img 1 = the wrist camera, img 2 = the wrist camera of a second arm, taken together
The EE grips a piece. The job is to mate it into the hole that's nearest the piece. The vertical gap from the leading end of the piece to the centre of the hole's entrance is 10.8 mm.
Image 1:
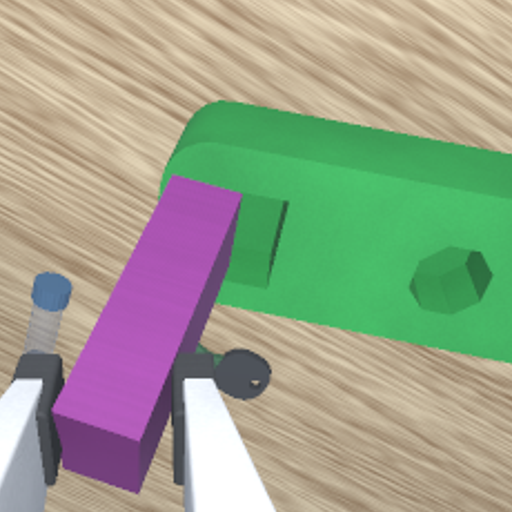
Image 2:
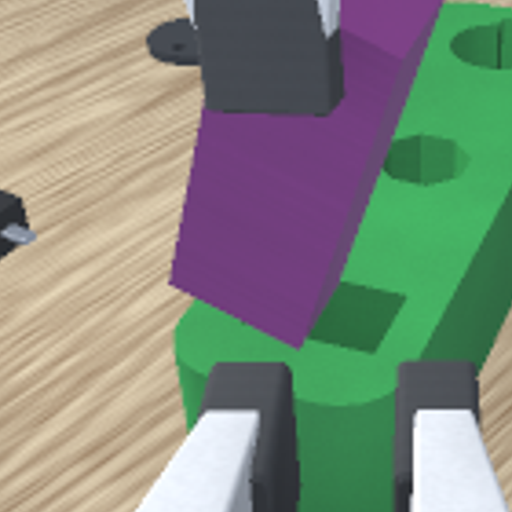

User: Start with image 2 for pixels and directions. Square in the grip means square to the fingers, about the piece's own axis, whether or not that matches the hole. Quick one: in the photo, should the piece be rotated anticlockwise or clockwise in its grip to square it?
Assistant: It should be rotated anticlockwise in its grip.
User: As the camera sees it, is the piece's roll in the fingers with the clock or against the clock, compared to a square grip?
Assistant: with the clock
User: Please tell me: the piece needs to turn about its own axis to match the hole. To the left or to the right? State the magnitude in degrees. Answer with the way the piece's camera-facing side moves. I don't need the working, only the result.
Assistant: 0.5° right
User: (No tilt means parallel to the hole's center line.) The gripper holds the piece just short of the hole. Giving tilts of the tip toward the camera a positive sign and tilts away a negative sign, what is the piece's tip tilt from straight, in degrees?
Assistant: -15.8°
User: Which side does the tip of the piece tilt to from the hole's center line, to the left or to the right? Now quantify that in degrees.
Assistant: 13.9° left
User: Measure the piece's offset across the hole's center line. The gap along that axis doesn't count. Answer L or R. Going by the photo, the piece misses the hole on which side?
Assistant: L
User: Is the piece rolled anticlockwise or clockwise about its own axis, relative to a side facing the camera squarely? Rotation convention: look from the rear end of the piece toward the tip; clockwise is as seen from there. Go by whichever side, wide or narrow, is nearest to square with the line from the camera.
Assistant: clockwise
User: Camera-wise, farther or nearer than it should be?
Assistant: Nearer
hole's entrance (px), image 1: [244, 240]
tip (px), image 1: [202, 223]
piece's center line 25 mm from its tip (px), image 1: [166, 304]
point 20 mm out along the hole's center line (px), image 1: [237, 280]
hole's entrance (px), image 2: [326, 309]
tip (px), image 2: [255, 284]
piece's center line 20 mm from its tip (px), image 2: [278, 203]
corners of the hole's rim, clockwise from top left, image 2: [281, 267], [408, 295], [374, 354], [241, 323]
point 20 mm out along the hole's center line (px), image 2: [320, 211]
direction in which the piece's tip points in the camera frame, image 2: [-0.30, 0.52, 0.80]
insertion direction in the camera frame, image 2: [-0.03, 0.73, 0.68]
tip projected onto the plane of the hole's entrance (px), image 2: [261, 336]
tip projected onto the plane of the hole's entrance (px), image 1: [208, 204]
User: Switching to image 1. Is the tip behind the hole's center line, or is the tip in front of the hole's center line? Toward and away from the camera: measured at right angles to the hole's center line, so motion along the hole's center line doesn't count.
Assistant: in front
